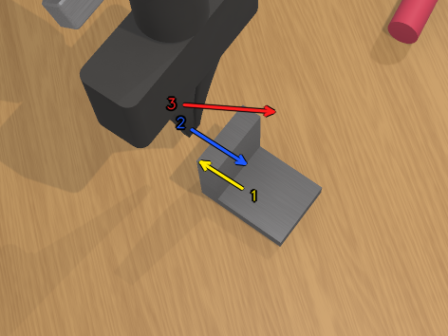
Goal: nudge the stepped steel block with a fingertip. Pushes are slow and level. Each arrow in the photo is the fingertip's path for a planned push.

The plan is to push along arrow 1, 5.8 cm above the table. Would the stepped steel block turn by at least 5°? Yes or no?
Yes
